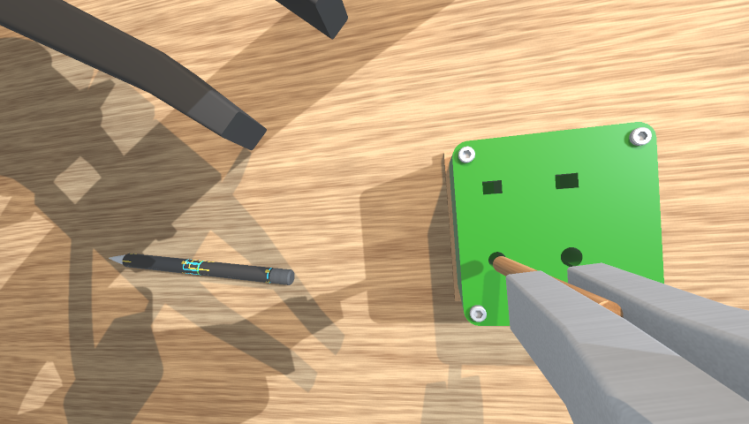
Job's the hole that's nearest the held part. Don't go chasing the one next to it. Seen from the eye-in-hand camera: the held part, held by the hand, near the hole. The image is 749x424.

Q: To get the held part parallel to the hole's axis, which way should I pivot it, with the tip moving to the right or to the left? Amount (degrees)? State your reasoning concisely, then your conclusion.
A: Tip at (501, 264)
10 mm back along its center line: (512, 269)
If it were straight, that would be at (506, 270)
The difference has a component of 5.5 px to the right
At about 3.09 px/mm, that's 5.5 / 3.09 = 1.8 mm
Its back end leans asin(1.8 / 10) = 10° that way, so its tip points to the left
Final answer: 10° right
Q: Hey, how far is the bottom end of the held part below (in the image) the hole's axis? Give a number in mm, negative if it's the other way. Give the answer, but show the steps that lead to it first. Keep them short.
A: Tip at (501, 264), hole at (497, 260)
Gap along the axis ≈ 8.0 mm
Pushed straight in, it lands at (497, 260)
Its miss has a component of 0.2 px toward the top of the picture
Scale that way ≈ 2.49 px/mm
Offset = 0.2 / 2.49 = 0.1 mm
Final answer: -0.1
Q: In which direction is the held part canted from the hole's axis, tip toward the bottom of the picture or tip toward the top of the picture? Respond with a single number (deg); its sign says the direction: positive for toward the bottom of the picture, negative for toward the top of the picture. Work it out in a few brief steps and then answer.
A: Tip at (501, 264)
10 mm back along its center line: (512, 269)
If it were straight, that would be at (506, 270)
The difference has a component of 0.8 px toward the top of the picture
At about 2.88 px/mm, that's 0.8 / 2.88 = 0.3 mm
Its back end leans asin(0.3 / 10) = 2° that way, so its tip points toward the bottom of the picture
Final answer: 2
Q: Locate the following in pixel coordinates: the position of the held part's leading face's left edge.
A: (492, 264)
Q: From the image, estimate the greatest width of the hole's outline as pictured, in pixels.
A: 18
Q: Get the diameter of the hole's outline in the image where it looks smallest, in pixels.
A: 17
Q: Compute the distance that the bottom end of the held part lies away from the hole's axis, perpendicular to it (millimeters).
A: 0.1
